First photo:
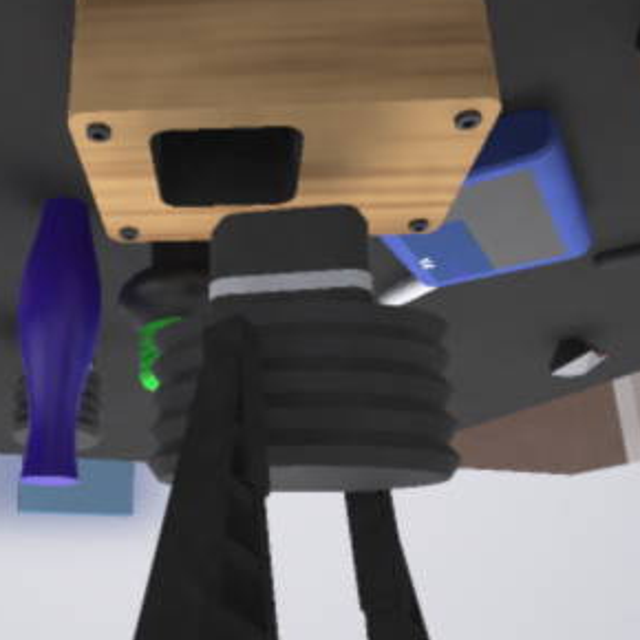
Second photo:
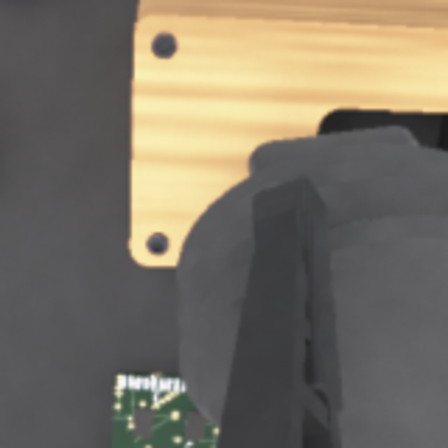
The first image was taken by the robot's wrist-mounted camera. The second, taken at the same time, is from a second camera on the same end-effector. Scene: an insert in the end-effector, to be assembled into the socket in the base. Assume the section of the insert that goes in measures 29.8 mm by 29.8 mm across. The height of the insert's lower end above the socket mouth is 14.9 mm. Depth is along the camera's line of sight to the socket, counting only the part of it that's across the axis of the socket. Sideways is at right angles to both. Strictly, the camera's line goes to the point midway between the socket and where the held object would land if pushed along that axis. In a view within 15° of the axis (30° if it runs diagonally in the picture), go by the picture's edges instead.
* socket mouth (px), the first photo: (227, 170)
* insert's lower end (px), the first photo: (293, 238)
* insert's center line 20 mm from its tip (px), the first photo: (295, 331)
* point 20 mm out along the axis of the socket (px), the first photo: (228, 257)
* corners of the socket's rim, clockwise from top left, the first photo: (146, 130), (306, 124), (295, 204), (162, 208)
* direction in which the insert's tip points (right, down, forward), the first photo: [0.02, -0.95, 0.31]
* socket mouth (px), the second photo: (387, 181)
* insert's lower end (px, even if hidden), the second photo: (332, 202)
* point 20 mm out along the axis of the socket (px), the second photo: (408, 230)
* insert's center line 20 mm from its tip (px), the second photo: (352, 255)
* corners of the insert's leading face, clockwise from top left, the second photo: (253, 144), (404, 126), (407, 257), (266, 274)
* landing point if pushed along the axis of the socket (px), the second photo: (322, 167)
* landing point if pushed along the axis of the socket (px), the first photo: (290, 175)

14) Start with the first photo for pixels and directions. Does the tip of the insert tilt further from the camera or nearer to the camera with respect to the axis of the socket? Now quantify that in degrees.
nearer, 1 deg

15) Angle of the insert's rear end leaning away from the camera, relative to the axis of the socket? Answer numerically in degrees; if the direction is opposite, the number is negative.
1

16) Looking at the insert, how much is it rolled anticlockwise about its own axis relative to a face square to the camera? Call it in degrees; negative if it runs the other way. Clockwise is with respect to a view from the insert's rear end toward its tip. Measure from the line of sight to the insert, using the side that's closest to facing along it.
5

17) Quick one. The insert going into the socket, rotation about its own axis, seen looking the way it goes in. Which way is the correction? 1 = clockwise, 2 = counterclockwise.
1

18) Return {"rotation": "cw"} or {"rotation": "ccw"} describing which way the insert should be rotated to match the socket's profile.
{"rotation": "cw"}

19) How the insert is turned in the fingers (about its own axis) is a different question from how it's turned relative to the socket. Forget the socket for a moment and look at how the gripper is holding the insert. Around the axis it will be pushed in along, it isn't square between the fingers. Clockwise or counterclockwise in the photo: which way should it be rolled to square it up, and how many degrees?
counterclockwise, 24 degrees

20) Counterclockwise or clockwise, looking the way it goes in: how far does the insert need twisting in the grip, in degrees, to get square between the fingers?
counterclockwise, 24 degrees

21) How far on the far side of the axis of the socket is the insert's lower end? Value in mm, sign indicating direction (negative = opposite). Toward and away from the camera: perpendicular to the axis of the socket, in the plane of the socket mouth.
3.0

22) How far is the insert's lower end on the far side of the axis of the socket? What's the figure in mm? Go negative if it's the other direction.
3.0

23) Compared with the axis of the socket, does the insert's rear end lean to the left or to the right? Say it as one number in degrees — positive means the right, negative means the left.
-1

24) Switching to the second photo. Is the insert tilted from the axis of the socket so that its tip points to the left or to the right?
left

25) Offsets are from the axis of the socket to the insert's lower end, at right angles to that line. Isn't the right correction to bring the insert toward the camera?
No
